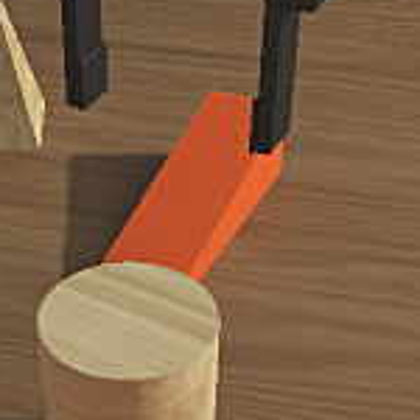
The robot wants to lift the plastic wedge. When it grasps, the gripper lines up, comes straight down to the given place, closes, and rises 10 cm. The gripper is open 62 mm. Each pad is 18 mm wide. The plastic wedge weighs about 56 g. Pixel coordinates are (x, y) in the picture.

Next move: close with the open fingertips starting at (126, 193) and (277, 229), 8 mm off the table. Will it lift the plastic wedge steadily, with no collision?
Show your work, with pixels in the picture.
Way in: clear.
The fingers overlap it by 13 mm from their tips.
Width at the pads: 32 mm
Once gripped, the pads press on it head-on.
Weight: about 56 g
Center of mass: (203, 192), 9 mm horizontally from the middle of where it's gripped
The pads can hold that.
Answer: Yes.
